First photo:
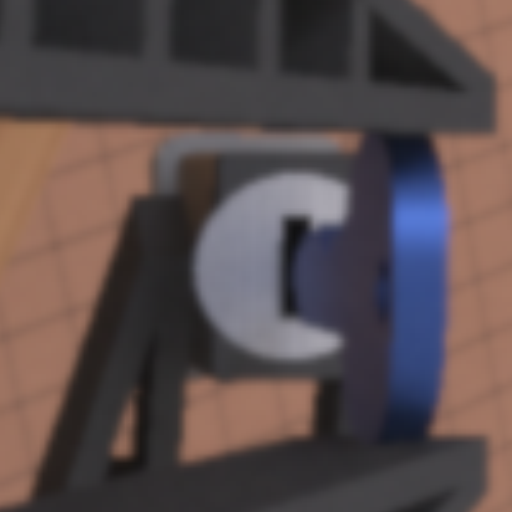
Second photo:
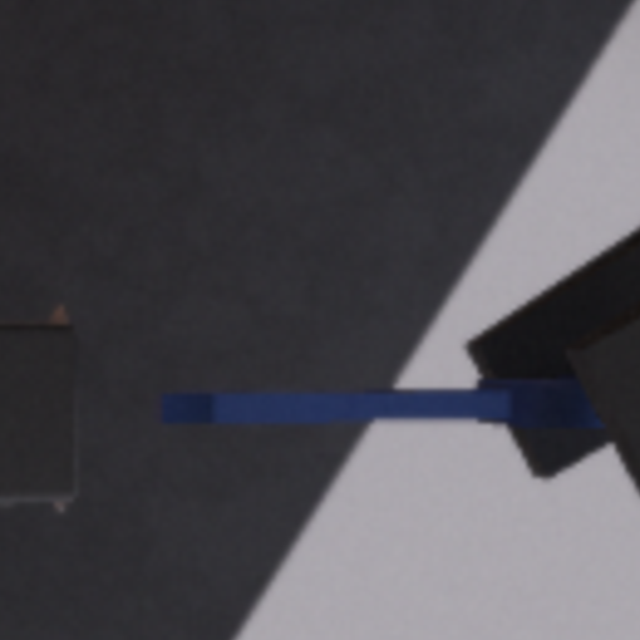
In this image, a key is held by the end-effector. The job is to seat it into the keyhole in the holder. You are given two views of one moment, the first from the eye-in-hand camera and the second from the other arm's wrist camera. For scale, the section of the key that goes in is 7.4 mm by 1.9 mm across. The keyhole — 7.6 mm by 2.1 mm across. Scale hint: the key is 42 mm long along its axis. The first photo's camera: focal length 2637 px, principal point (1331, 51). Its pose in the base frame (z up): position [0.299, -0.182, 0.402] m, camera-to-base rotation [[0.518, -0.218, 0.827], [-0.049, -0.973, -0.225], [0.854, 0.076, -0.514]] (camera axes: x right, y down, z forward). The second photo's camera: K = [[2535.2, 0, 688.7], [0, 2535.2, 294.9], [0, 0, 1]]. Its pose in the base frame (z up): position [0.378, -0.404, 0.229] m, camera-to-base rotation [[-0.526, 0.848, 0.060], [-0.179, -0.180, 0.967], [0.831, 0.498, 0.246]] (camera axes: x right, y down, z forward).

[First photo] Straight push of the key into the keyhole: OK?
Yes. It's lined up and straight, so slide it straight in.
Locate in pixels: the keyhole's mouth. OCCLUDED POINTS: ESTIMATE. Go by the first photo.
(295, 266)
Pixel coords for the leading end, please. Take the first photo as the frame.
(309, 268)
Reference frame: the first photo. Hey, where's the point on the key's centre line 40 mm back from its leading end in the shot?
(416, 292)
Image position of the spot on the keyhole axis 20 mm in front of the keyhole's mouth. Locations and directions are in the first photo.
(340, 276)
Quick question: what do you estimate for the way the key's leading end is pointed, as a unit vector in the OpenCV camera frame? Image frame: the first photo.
[-0.49, 0.04, 0.87]
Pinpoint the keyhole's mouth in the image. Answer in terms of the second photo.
(58, 408)
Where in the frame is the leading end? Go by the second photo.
(158, 407)
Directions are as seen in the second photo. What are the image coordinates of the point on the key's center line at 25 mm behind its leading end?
(514, 403)
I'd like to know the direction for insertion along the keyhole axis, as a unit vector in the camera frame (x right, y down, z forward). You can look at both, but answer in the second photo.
[-0.92, -0.01, -0.39]
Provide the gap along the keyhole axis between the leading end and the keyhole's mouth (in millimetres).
6.5 mm
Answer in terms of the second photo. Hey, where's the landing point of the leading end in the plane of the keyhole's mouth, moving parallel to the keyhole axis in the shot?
(58, 409)
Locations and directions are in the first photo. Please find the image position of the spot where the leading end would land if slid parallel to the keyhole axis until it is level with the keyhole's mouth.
(295, 265)
